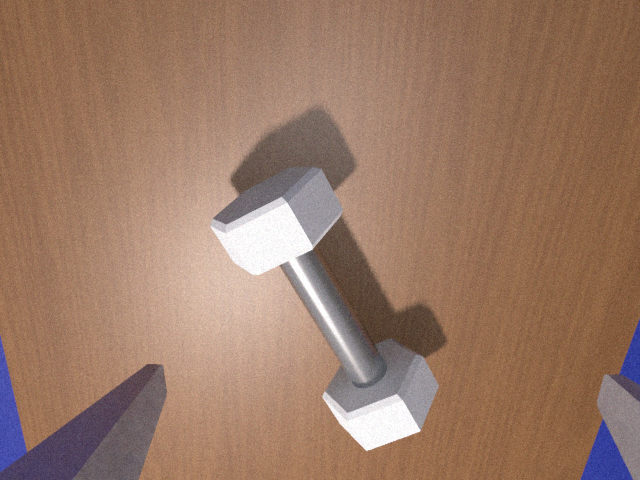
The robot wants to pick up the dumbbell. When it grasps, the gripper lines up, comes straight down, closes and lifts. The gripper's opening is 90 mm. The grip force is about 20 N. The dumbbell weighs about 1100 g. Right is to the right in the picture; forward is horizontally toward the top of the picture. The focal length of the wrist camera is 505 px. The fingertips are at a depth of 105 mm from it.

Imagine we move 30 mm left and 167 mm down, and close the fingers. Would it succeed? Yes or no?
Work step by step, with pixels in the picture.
Open fingertips: (207, 165) and (383, 167)
Their height above the table: 32 mm
Way in: clear.
The fingers overlap it by 10 mm from their tips.
They meet a corner or a slope.
That's too steep for friction to hold.
Answer: No

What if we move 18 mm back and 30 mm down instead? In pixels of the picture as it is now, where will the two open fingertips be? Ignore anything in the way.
(206, 361) and (534, 368)

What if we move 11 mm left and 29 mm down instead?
(157, 305) and (502, 312)

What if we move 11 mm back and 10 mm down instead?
(184, 387) and (568, 396)
